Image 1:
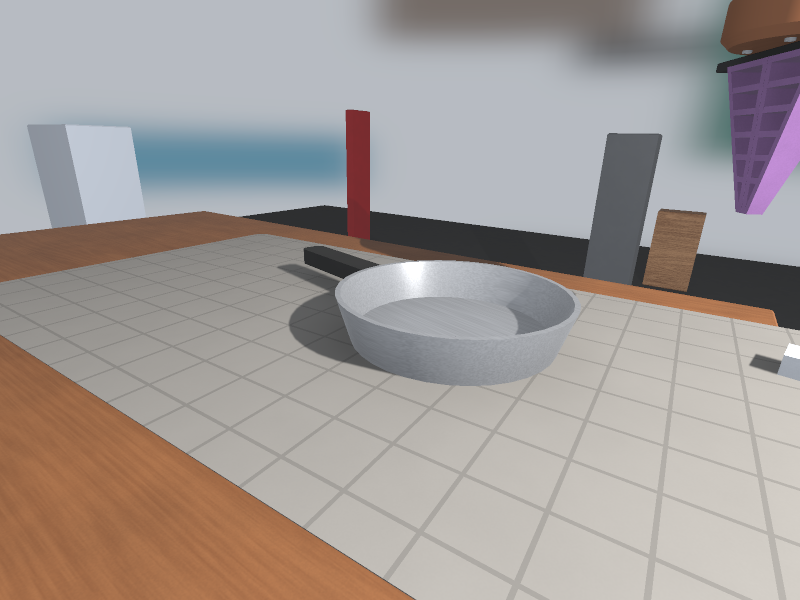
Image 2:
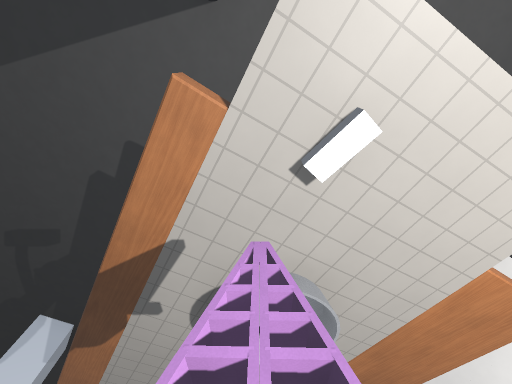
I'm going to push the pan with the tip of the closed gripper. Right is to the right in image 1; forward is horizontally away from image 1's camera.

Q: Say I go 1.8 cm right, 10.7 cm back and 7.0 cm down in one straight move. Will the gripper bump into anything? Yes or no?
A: No
